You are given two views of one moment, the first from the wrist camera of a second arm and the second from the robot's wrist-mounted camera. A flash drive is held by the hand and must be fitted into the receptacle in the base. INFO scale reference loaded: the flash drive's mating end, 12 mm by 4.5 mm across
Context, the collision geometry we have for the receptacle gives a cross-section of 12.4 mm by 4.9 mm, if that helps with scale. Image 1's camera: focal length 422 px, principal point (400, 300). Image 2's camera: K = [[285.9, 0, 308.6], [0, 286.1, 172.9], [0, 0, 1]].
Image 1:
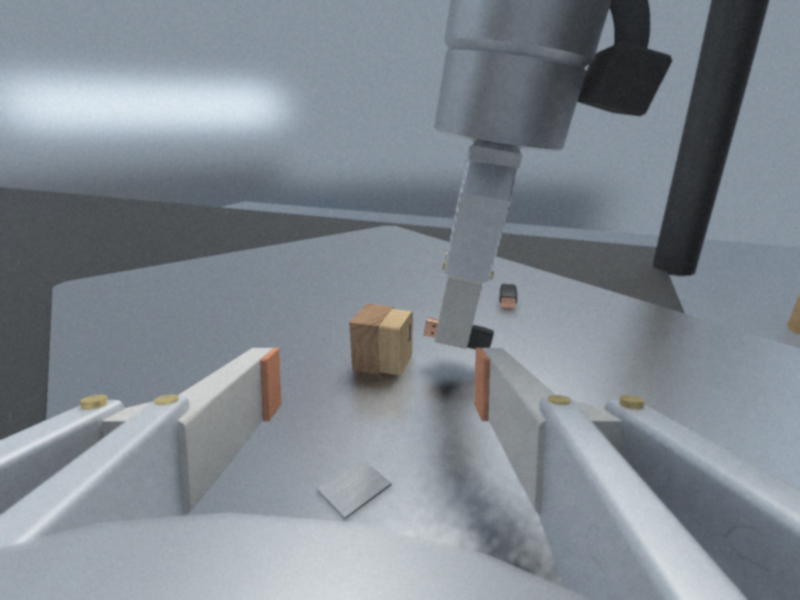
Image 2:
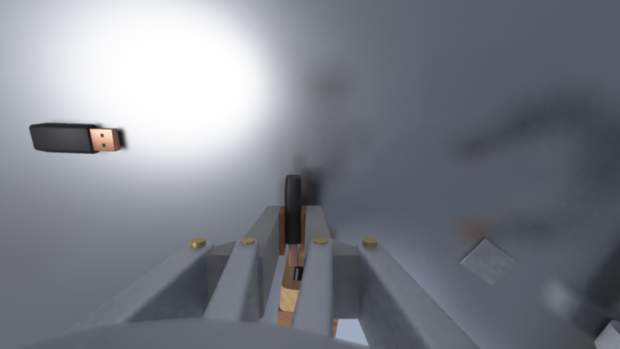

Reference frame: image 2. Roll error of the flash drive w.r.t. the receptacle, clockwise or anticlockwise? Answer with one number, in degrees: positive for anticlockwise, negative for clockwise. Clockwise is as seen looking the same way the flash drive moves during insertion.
+2
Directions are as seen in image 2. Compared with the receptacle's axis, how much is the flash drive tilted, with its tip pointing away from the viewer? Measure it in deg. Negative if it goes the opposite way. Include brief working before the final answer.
Tip at (294, 261)
30 mm back along its center line: (293, 203)
If it were straight, that would be at (299, 207)
The difference has a component of 3.9 px away from the viewer
At about 0.83 px/mm, that's 3.9 / 0.83 = 4.7 mm
Its rear end leans asin(4.7 / 30) = 9° that way, so its tip points toward the viewer
Answer: -9
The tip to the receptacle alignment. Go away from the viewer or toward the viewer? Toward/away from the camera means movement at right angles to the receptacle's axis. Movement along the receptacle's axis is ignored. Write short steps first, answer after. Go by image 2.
Image 2: tip at (294, 261), receptacle at (298, 272)
Image 1: tip at (425, 326), receptacle at (409, 332)
Let g be the gap along the axis, d the offset away from image 2's camera, and s the offset to the right in image 2
s ≈ -2.9 mm
In image 2 it looks 5.1 mm out along the axis: 0.81 g + 0.59 d + 0.01 s = 5.1
In image 1 it looks -5.7 mm across the axis (down is positive): 0.87 d + 0.49 s = -5.7
Solving: g = 9.9 mm, d = -4.9 mm
Answer: Away
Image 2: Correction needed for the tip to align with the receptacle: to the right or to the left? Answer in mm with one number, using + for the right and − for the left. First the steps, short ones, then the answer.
Tip at (294, 261), receptacle at (298, 272)
Gap along the axis ≈ 9.9 mm
Pushed straight in, it lands at (292, 278)
Its miss has a component of 5.6 px to the left
Scale that way ≈ 1.9 px/mm
Offset = 5.6 / 1.9 = 2.9 mm
Answer: +2.9
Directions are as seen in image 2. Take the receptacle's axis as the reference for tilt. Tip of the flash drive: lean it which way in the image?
Left
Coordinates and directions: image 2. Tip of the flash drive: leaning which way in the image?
Right
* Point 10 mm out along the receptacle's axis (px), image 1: (424, 334)
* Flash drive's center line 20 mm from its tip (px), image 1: (455, 332)
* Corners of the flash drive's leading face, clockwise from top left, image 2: (290, 256), (298, 256), (298, 267), (288, 267)
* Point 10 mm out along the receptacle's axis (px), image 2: (300, 256)
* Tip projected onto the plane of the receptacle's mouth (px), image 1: (410, 324)
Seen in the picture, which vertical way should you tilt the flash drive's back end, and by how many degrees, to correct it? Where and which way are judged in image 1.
Up, 5°
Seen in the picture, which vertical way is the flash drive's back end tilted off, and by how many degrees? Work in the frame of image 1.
Down, 5°
